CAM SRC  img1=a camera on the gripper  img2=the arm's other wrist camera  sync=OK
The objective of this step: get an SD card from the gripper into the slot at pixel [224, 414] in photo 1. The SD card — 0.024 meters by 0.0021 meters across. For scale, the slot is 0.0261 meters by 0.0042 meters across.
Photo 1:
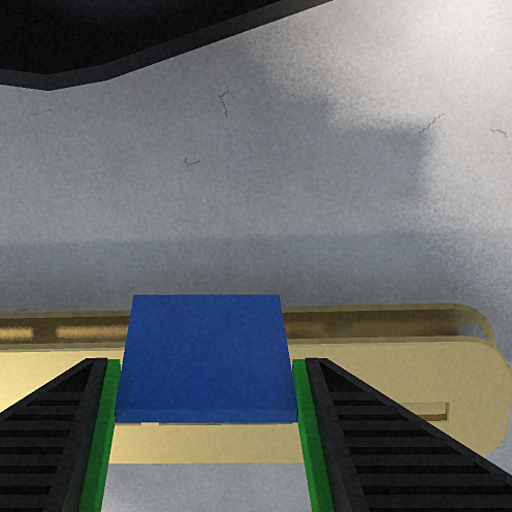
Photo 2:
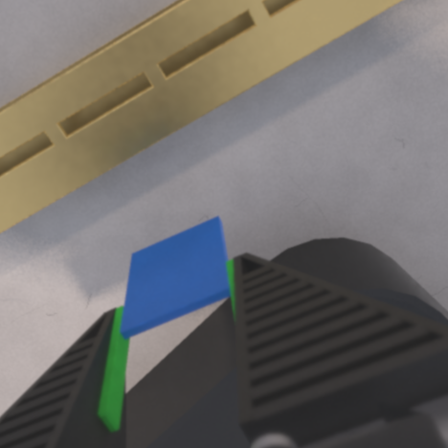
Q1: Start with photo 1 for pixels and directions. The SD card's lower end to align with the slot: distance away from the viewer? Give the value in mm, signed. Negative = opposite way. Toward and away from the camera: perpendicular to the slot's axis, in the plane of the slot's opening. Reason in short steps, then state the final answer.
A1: Photo 1: leading end at (206,299), slot at (224,414)
Photo 2: leading end at (176,237), slot at (104,105)
Let g be the gap along the axis, d the offset away from photo 1's camera, and s the offset to the right in photo 1
s ≈ -5.7 mm
In photo 1 it looks -18.1 mm out along the axis: 0.59 g + 0.81 d + 0.02 s = -18.1
In photo 2 it looks 27.3 mm out along the axis: 0.22 g - 0.78 d + 0.58 s = 27.3
Solving: g = 16.9 mm, d = -34.5 mm
Final answer: 34.5

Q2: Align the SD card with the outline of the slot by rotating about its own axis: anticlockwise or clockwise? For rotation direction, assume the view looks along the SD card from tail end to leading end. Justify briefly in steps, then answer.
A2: Across its leading end, its midline runs from (133,299) to (278,299)
Matched to the slot, that would run from (134,303) to (278,295)
So it's rolled about 4° clockwise
Final answer: anticlockwise

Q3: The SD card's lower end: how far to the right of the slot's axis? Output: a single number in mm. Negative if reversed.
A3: -5.7
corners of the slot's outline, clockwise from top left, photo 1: (158,406), (290,405), (291,423), (160,424)
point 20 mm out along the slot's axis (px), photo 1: (218,483)
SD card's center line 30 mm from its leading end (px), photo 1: (206,407)
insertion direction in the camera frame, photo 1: [0.08, -0.36, 0.93]
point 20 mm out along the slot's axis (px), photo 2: (99,125)
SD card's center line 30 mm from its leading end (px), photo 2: (176,308)
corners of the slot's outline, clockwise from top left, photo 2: (57,124), (144,72), (152,86), (66,137)
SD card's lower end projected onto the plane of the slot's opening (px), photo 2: (172,211)
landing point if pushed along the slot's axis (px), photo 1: (213,256)
